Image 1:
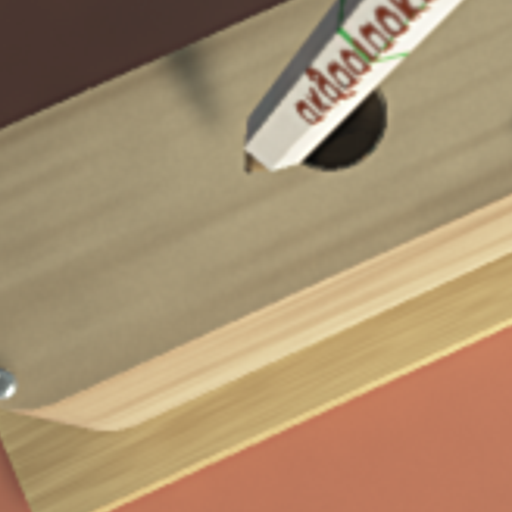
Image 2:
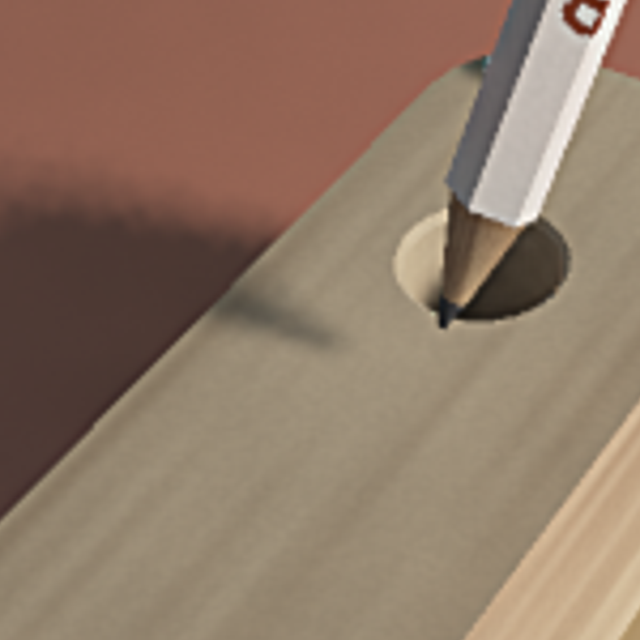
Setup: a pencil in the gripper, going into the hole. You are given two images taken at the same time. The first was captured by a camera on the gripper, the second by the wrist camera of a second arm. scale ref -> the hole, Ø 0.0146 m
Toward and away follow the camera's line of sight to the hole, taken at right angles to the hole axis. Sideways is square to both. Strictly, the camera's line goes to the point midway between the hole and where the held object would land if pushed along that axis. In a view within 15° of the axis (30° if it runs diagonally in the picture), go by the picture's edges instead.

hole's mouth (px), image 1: [330, 115]
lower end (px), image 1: [247, 169]
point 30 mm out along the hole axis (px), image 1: [276, 0]
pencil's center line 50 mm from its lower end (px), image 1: [392, 3]
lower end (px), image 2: [441, 327]
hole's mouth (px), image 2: [483, 260]
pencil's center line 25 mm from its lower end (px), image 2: [548, 53]
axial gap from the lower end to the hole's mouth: 5 mm
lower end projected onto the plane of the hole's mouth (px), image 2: [448, 366]
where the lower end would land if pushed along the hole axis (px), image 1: [257, 182]
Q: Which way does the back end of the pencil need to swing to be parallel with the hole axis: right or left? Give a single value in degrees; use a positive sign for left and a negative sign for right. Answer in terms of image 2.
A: 27
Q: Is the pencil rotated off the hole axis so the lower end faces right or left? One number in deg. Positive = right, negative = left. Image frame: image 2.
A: -27
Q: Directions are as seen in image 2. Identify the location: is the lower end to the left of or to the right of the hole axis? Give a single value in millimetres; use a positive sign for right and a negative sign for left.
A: -4
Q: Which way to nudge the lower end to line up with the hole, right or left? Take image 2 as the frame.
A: right
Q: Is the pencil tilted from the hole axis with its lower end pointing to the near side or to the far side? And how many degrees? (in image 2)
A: near side, 14°
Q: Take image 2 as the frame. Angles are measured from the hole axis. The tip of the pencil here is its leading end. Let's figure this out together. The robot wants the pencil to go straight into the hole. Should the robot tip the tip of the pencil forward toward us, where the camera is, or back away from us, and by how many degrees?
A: Back away from us, 14 degrees.
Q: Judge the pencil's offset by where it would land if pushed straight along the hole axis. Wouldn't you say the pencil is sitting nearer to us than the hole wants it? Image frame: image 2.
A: Yes
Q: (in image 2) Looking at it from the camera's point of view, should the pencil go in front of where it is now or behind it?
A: behind
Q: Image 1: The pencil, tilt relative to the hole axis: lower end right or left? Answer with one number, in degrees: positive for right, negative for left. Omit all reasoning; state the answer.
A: -25
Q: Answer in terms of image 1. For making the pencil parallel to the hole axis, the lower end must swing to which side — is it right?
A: yes
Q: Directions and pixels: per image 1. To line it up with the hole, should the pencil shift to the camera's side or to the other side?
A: the other side
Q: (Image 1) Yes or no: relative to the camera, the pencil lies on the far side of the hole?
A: No
